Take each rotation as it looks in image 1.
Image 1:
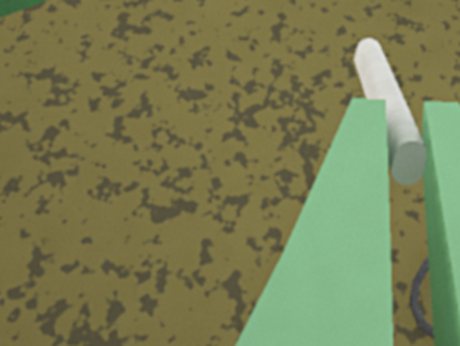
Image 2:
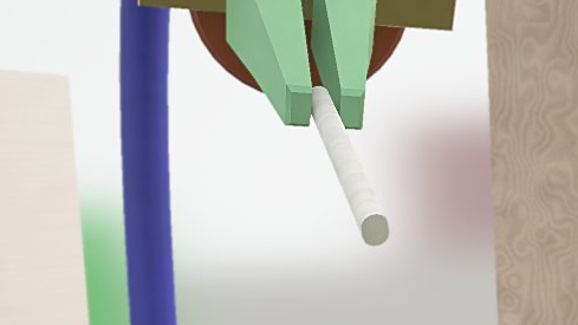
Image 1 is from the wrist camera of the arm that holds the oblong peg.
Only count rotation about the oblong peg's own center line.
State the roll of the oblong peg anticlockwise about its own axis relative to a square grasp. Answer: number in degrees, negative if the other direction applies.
-13
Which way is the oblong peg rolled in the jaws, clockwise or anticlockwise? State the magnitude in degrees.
Clockwise, 13 deg
